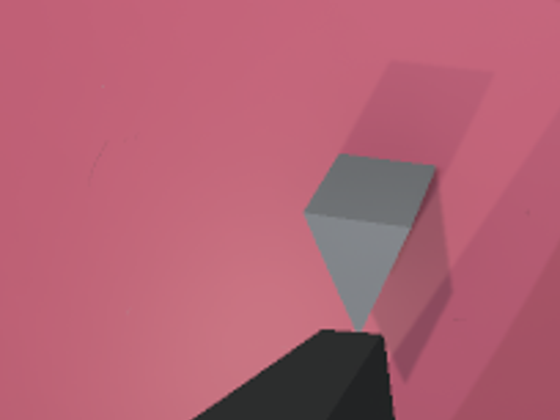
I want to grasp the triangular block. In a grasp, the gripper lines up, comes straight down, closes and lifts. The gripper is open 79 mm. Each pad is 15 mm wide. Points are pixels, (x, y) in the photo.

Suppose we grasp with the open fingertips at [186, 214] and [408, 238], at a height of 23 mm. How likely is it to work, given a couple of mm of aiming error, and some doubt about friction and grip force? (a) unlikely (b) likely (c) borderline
a
